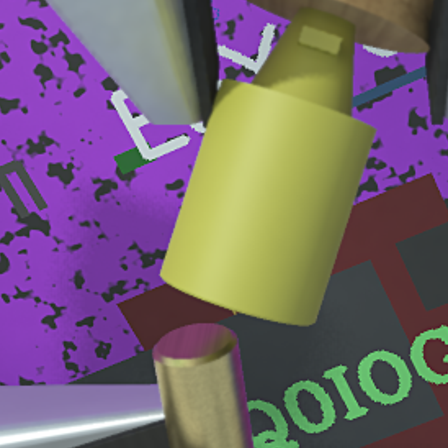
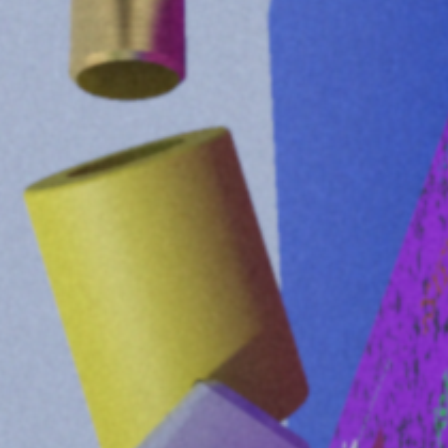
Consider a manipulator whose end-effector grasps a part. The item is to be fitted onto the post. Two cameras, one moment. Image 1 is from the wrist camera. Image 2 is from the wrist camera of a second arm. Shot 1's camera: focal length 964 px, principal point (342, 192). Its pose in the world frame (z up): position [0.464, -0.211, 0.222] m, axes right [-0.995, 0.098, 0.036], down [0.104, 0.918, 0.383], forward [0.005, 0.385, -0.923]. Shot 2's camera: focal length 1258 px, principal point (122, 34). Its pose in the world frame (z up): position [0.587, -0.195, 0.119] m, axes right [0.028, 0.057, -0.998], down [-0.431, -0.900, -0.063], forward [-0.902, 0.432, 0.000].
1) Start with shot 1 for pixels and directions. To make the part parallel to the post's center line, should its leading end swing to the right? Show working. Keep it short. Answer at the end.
Leading end at (237, 299)
30 mm back along its center line: (313, 63)
If it were straight, that would be at (201, 55)
The difference has a component of 115.0 px to the right
At about 8.58 px/mm, that's 115.0 / 8.58 = 13.4 mm
Its back end leans asin(13.4 / 30) = 27° that way, so its leading end points to the left
Answer: yes
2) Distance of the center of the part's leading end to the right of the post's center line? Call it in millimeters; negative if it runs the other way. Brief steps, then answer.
Leading end at (237, 299), post at (194, 340)
Gap along the axis ≈ 5.0 mm
Pushed straight on, it lands at (243, 335)
Its miss has a component of 49.0 px to the right
Scale that way ≈ 8.21 px/mm
Offset = 49.0 / 8.21 = 6.0 mm
Answer: +6.0
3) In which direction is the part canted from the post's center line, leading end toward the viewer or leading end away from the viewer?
toward
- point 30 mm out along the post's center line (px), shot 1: (154, 104)
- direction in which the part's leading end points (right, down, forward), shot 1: [-0.31, 0.95, 0.00]
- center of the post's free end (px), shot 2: (127, 81)
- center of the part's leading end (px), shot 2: (125, 157)
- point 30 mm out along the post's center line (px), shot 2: (127, 434)
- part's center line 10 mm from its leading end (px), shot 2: (157, 263)
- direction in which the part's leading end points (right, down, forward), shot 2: [-0.29, -0.96, 0.00]
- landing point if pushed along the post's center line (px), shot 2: (125, 107)
